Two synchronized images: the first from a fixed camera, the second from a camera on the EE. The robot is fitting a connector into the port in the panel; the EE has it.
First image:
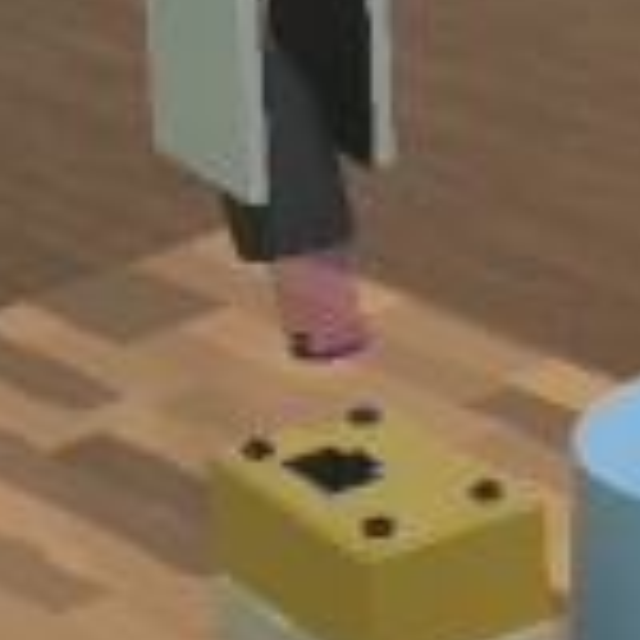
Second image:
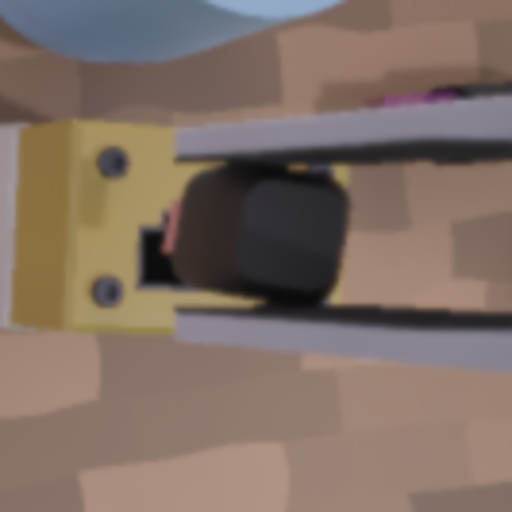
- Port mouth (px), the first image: (331, 470)
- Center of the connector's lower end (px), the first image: (328, 354)
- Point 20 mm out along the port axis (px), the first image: (319, 336)
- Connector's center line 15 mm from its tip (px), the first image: (298, 248)
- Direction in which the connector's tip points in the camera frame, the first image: [0.22, 0.94, 0.27]
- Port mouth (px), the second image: (182, 259)
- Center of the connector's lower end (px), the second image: (213, 233)
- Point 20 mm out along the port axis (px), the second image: (261, 262)
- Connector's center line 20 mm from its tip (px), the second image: (246, 234)
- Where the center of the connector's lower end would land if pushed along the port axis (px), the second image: (156, 233)
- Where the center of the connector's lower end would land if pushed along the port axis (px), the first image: (337, 453)
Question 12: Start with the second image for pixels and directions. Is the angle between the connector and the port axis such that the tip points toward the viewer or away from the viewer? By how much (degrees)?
19° away
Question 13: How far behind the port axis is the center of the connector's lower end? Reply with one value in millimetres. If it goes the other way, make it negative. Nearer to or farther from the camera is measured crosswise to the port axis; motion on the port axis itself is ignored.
-4.0
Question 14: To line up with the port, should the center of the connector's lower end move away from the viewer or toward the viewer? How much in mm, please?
4.0 mm away
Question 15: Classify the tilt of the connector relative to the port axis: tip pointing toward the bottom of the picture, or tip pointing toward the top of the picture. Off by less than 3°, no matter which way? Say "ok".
ok
